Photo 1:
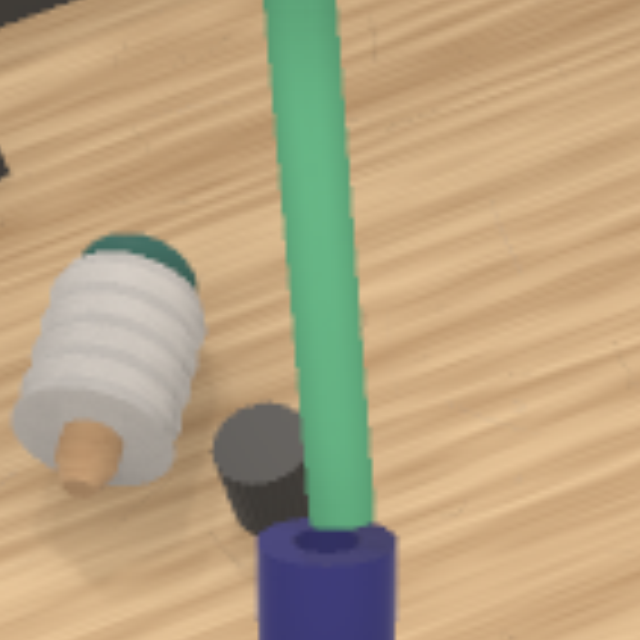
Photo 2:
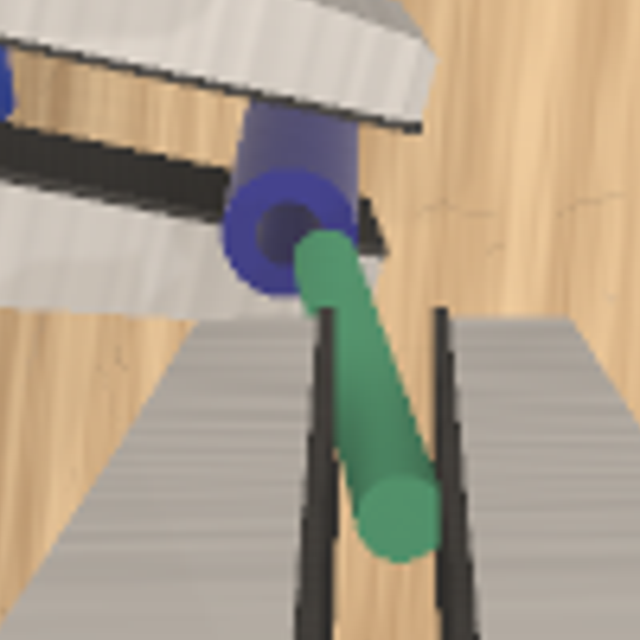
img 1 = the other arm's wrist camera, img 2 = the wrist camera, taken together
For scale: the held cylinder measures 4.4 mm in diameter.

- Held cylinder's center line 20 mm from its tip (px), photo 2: (351, 348)
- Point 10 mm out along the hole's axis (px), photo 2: (284, 283)
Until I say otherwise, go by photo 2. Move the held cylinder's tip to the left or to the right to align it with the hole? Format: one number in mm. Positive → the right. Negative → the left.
-2.5
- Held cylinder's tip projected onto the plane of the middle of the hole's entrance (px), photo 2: (325, 258)
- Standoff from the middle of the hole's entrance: 0.4 mm
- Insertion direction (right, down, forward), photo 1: [0.00, 0.91, 0.41]
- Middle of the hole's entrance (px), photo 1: (326, 540)
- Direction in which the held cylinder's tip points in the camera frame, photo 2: [-0.10, -0.23, 0.97]
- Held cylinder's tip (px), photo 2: (325, 260)
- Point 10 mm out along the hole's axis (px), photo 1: (326, 389)
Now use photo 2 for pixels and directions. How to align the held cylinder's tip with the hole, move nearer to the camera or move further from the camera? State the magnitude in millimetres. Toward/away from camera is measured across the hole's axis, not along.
1.5 mm nearer
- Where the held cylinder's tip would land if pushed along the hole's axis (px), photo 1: (342, 526)
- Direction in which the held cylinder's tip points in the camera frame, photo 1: [0.08, 0.94, 0.33]
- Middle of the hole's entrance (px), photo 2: (289, 234)
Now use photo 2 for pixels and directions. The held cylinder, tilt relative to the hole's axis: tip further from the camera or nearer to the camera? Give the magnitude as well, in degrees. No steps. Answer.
4 degrees further
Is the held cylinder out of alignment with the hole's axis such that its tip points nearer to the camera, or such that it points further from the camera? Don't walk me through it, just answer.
Further
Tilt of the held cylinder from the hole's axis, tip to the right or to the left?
Left
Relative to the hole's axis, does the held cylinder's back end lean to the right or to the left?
Right
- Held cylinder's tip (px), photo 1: (342, 520)
